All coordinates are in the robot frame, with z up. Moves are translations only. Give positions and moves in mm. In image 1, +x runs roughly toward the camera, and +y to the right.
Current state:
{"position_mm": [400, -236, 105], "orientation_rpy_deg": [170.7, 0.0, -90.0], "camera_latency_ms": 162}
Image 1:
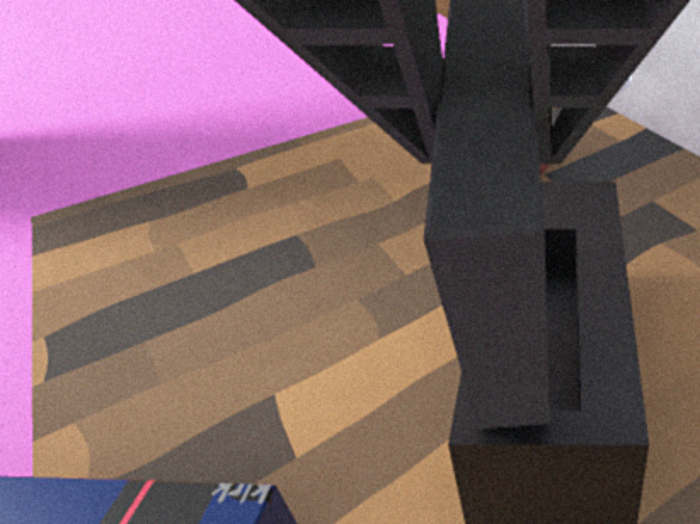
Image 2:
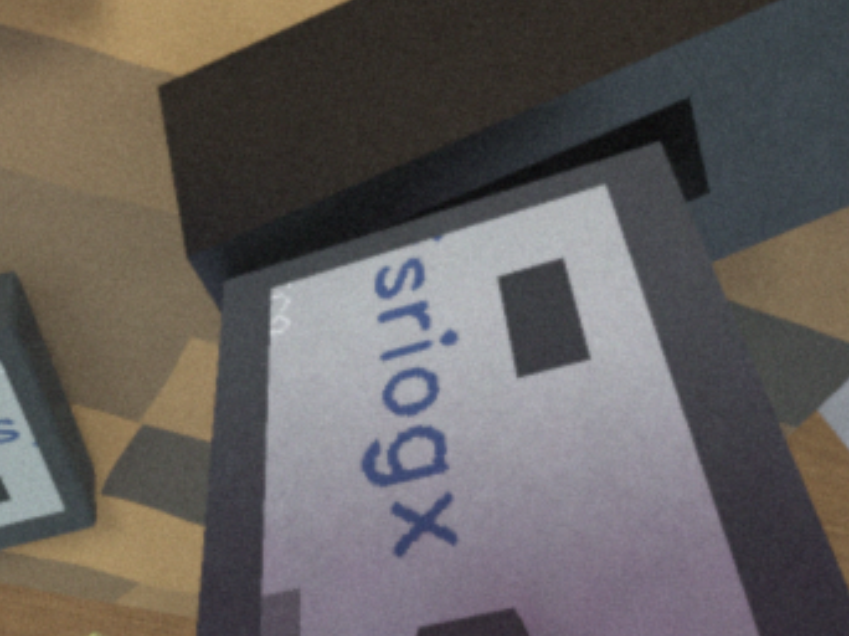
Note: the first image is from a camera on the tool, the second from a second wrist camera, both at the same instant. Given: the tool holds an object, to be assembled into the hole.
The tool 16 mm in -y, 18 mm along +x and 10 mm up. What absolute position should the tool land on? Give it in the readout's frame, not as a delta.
[418, -252, 115]
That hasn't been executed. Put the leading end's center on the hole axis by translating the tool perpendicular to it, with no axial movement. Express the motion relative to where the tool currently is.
[-7, 7, 0]
